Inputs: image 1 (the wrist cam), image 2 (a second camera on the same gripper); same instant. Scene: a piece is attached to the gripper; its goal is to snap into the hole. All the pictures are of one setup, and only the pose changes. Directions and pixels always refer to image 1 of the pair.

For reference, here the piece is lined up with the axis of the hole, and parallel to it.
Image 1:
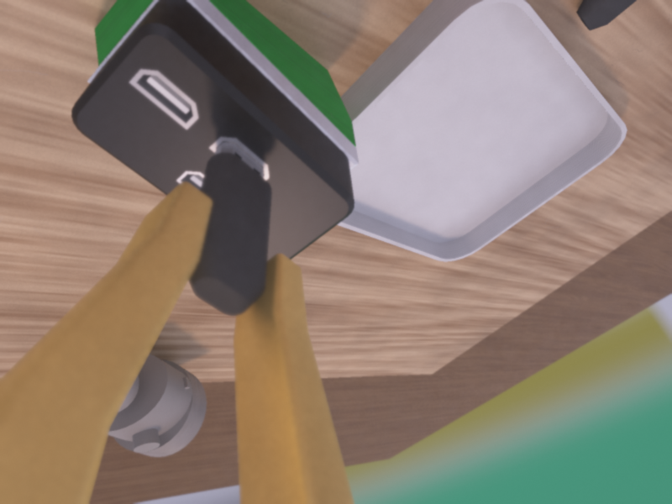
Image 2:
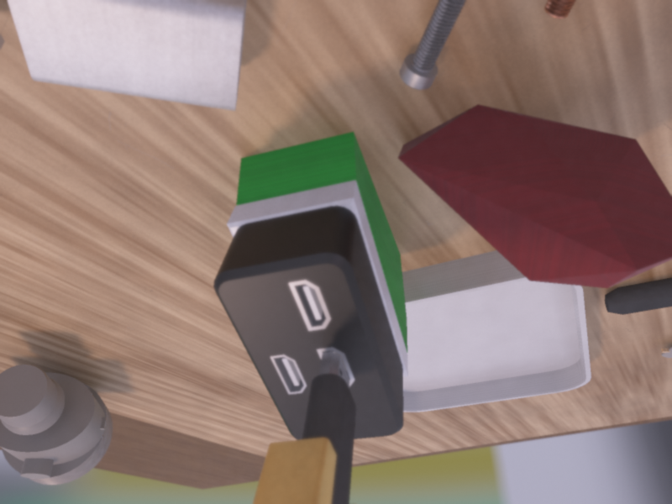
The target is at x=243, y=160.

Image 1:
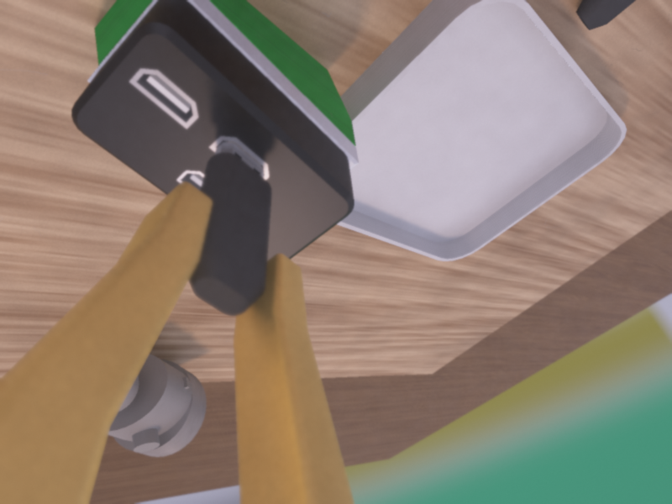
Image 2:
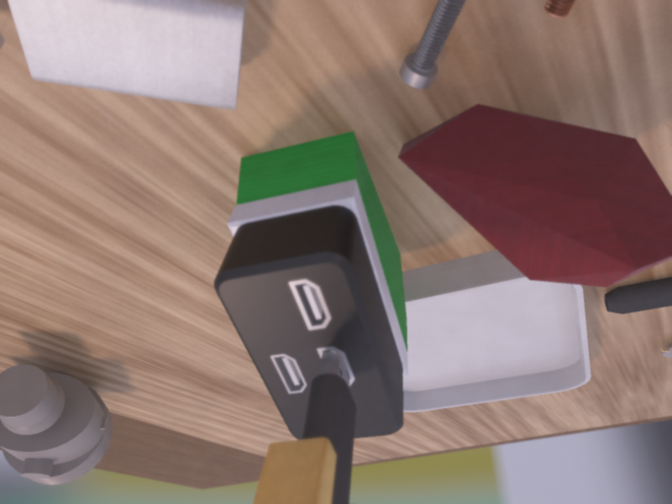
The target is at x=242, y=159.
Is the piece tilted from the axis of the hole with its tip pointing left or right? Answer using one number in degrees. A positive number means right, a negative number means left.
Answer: 0

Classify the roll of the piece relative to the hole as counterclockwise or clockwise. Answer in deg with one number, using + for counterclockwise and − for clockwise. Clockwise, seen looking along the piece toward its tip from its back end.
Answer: 0

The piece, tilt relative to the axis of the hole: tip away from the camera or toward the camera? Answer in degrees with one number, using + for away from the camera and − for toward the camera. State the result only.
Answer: 0
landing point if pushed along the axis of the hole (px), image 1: x=243, y=159
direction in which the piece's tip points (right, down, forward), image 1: [-0.05, -0.64, 0.77]

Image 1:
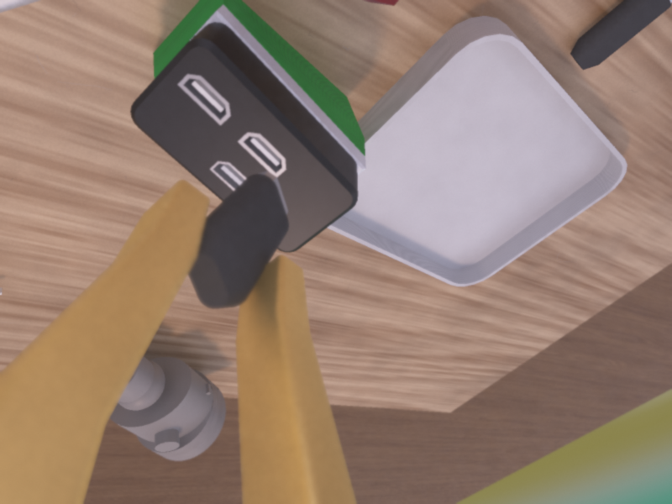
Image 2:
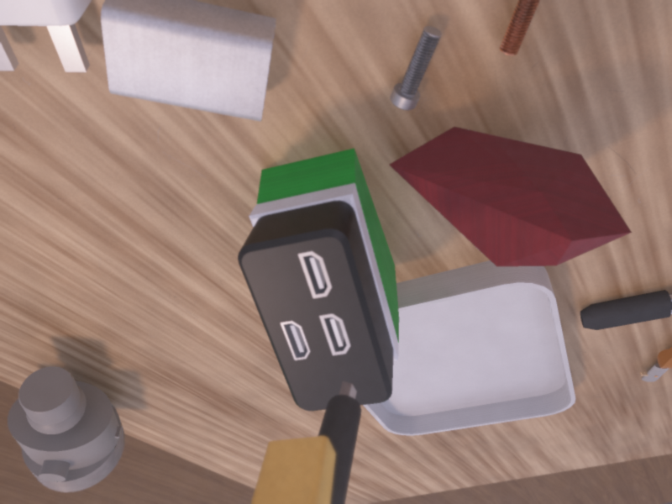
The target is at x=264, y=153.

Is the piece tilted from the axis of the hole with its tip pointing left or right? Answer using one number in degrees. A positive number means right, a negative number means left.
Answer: 10

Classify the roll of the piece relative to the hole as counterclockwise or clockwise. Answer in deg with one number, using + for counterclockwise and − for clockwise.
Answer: -25

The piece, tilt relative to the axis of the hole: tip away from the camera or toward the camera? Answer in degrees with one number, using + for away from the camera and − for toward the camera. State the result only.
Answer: 7
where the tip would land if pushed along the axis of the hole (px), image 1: x=285, y=152
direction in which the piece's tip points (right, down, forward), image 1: [0.15, -0.41, 0.90]

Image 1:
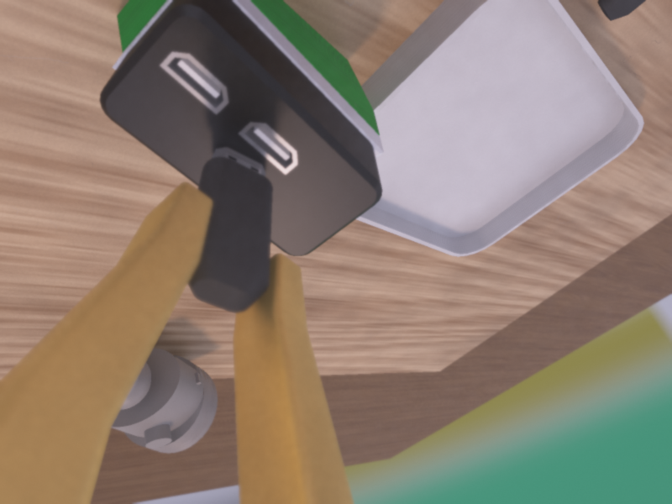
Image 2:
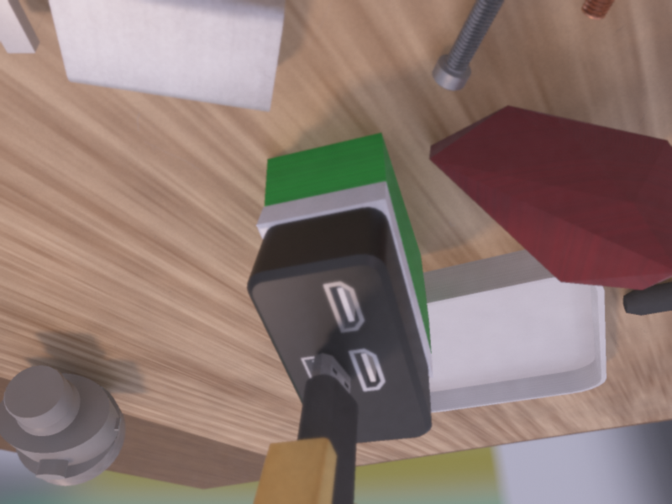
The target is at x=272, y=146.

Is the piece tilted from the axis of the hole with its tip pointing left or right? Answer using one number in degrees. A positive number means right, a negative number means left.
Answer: -1

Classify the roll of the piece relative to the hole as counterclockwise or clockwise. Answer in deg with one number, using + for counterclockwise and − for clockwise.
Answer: 15

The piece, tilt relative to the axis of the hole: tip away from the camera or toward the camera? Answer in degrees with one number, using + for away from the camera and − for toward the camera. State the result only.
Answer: 1
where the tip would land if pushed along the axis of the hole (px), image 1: x=240, y=161
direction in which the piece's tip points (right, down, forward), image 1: [-0.07, -0.63, 0.77]
